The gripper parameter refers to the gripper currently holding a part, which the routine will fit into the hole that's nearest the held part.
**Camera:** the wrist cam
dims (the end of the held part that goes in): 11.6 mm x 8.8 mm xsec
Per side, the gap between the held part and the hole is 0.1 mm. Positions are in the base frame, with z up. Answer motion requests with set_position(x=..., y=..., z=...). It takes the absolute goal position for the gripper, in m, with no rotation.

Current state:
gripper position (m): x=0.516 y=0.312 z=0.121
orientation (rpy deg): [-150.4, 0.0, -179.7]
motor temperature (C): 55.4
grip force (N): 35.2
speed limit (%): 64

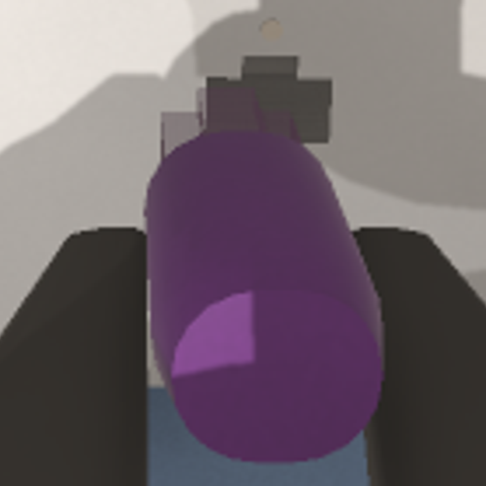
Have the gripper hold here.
set_position(x=0.516, y=0.312, z=0.121)
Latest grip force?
35.2 N
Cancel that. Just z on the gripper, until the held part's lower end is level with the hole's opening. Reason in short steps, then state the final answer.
Now at x=0.516 y=0.312 z=0.121
Move by x=0.000 y=0.000 z=-0.007
x: 0.516 + 0.000 = 0.516
y: 0.312 + 0.000 = 0.312
z: 0.121 - 0.007 = 0.114
So: set_position(x=0.516, y=0.312, z=0.114)
